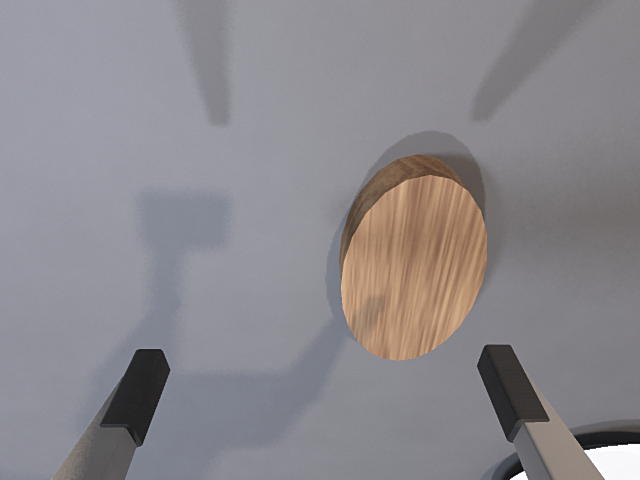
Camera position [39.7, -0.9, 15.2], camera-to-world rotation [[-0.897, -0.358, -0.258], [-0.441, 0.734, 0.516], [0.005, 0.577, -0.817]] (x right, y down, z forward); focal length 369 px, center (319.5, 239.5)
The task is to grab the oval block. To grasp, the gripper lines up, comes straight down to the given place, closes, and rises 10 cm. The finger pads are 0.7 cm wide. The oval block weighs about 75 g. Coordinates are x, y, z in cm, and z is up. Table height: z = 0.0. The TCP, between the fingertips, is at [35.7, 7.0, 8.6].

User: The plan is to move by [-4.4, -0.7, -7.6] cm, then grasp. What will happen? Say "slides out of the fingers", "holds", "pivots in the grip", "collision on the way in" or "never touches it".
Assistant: holds

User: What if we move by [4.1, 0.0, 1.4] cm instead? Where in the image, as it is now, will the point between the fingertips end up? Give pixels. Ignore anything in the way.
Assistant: [160, 359]

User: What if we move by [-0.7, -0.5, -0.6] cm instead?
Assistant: [352, 337]

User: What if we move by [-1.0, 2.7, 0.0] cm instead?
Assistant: [313, 411]
